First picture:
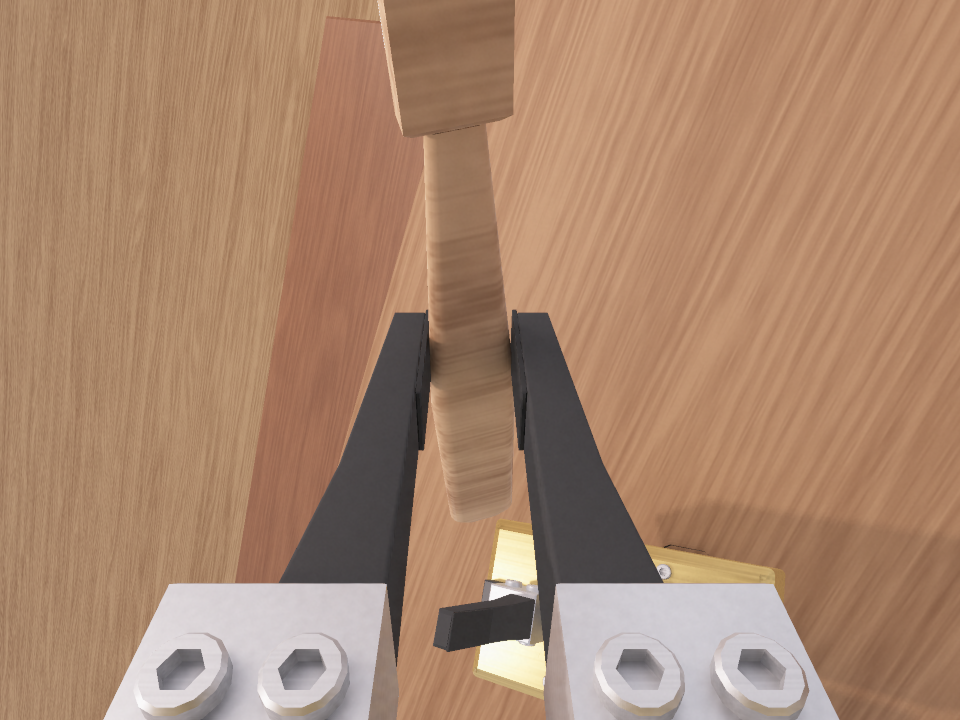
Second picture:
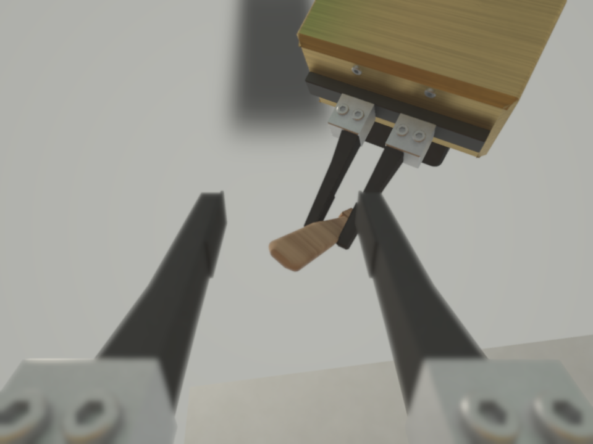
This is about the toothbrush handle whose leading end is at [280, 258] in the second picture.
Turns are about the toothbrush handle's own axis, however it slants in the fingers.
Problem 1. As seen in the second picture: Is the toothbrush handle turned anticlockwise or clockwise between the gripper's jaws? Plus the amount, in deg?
16° clockwise

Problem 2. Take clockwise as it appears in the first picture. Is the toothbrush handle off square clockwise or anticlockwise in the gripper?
anticlockwise

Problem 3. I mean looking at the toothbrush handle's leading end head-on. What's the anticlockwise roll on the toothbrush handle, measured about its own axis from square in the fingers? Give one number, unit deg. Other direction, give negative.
-16

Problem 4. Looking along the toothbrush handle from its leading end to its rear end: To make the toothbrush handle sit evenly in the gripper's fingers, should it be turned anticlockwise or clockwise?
anticlockwise
